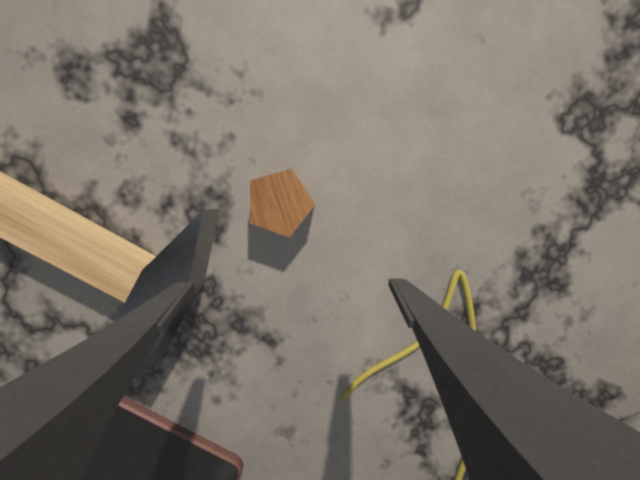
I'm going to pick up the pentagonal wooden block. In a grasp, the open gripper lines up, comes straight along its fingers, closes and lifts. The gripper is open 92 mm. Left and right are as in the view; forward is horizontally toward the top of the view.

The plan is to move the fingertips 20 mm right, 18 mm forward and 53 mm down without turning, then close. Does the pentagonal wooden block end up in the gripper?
No.

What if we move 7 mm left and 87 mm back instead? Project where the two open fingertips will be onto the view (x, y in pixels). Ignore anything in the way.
(191, 451) and (370, 445)

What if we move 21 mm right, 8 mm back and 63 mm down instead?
(262, 270) and (393, 268)

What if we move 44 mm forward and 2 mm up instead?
(187, 190) and (392, 189)
